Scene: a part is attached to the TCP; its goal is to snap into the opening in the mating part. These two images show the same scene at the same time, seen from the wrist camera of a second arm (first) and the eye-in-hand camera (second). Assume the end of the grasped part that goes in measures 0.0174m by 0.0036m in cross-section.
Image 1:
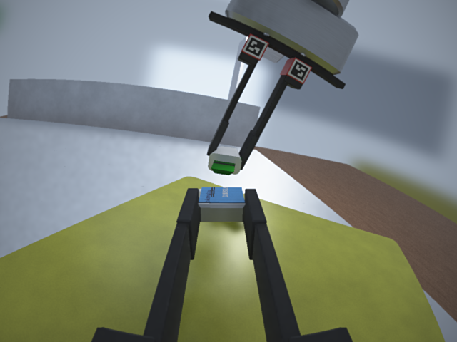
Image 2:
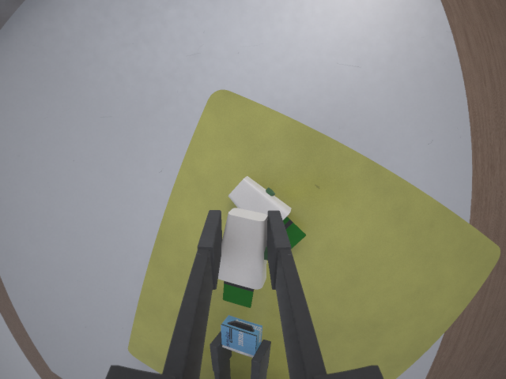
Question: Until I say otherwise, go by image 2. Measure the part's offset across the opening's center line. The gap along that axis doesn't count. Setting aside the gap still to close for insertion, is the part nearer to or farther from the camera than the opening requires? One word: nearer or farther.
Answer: nearer
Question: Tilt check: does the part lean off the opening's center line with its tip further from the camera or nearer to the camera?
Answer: further
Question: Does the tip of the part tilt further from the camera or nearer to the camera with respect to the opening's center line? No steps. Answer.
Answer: further
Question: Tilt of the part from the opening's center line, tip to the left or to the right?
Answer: left
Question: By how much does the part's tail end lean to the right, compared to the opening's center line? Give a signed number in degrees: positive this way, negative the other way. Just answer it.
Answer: 5
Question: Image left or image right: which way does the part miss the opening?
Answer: Image left
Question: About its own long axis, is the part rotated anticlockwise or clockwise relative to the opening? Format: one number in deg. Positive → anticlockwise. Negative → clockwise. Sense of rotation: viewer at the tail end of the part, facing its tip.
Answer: 7
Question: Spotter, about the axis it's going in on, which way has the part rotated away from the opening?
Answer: Counterclockwise
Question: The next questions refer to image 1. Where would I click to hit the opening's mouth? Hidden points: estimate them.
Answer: (221, 195)
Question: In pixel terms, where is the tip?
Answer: (222, 172)
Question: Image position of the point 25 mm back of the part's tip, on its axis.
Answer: (225, 162)
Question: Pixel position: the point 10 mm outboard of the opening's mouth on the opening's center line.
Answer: (221, 189)
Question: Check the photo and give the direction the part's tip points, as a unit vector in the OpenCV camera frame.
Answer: [-0.08, 0.33, -0.94]
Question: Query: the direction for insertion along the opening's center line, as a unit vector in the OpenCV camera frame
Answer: [0.02, 0.32, -0.95]
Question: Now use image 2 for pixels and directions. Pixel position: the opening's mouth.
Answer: (241, 325)
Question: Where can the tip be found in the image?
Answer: (237, 302)
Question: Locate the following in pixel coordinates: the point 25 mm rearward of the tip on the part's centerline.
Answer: (241, 268)
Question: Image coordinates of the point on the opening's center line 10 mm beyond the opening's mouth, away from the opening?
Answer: (241, 315)
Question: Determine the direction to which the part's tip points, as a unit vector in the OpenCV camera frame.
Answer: [-0.11, 0.95, 0.28]
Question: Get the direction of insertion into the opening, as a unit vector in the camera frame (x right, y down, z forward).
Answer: [-0.03, 0.97, 0.23]
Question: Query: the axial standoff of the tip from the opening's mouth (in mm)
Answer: 26
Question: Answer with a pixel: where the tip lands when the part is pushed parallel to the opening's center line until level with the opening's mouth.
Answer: (237, 331)
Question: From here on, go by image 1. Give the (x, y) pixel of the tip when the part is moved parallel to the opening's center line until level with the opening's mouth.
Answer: (222, 185)
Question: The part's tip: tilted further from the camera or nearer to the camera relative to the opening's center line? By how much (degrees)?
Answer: 1° further
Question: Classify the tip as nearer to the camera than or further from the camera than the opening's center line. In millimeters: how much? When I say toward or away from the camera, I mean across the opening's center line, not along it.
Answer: 7 mm nearer
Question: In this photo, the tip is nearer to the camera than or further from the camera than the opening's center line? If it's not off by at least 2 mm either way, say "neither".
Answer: nearer
